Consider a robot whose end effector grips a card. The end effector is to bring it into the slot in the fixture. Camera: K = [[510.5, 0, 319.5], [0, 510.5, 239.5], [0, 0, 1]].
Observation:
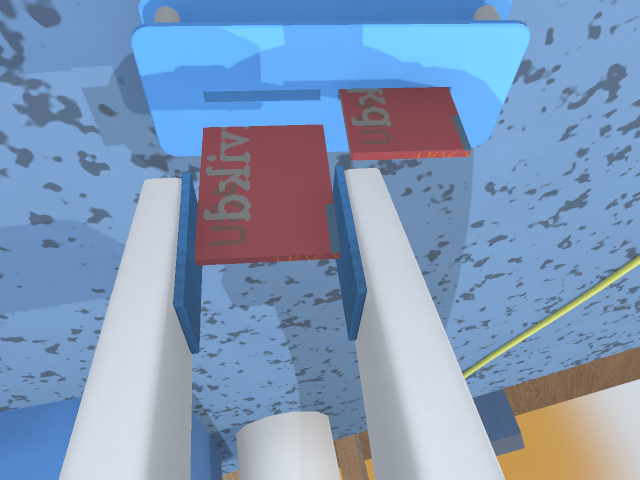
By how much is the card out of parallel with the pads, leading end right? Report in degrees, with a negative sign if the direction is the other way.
1
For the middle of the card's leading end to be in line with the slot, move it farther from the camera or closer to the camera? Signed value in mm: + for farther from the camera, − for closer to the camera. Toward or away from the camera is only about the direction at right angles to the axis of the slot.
0.0
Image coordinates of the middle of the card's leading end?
(264, 129)
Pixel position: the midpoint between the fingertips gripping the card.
(265, 198)
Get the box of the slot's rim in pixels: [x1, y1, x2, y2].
[203, 90, 320, 103]
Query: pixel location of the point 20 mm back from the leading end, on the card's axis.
(266, 204)
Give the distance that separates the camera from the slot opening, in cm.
11.5 cm
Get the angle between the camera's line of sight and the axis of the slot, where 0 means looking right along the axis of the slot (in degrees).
38
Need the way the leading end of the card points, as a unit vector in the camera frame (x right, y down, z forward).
[-0.09, -0.80, 0.59]
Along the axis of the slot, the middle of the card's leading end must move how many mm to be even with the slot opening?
10.4 mm
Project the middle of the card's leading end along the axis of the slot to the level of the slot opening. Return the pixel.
(262, 96)
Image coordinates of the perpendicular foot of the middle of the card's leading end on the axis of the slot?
(263, 129)
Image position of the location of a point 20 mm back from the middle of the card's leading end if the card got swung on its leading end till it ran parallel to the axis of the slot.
(266, 204)
